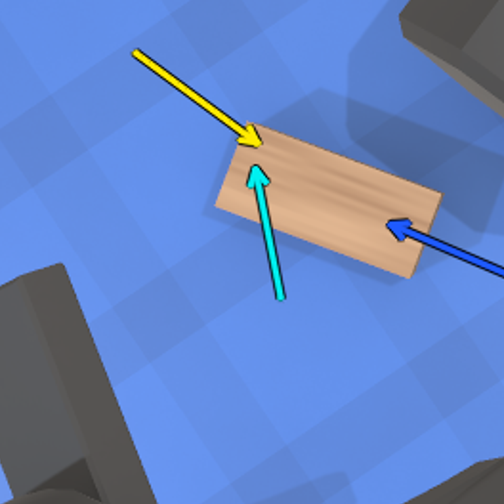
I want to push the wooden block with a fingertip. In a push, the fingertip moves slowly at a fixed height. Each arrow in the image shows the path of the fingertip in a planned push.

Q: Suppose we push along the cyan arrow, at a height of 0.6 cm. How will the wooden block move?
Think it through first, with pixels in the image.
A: The push goes from (280, 297) to (255, 168).
In the image, it goes mostly up.
The center of mass is at (332, 199).
The push's line passes left of the center of mass.
Pushing up, left of the center of mass, turns it clockwise.
Answer: It slides, and turns clockwise by about 30° (seen from above).
